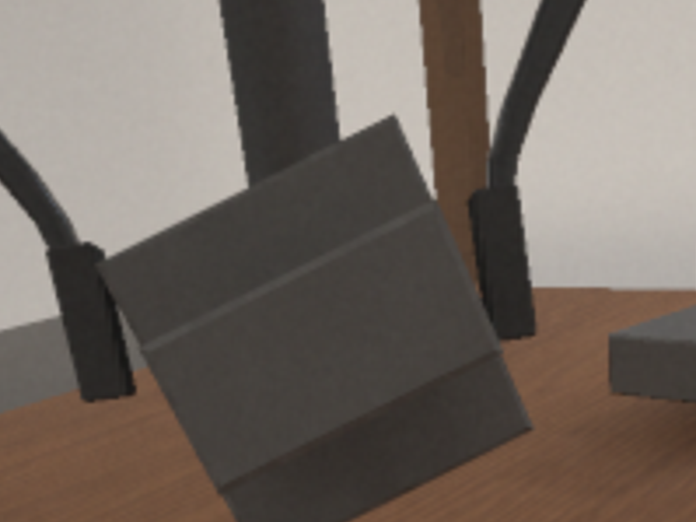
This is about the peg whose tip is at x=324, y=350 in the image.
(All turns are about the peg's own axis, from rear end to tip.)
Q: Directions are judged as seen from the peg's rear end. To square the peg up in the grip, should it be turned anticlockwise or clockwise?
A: anticlockwise
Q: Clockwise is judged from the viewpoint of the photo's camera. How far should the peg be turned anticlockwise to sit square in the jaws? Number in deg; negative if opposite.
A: -17
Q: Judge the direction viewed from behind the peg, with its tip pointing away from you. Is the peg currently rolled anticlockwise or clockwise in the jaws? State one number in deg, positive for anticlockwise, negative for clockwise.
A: -17
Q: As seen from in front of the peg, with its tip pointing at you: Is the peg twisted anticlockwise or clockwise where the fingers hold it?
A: anticlockwise
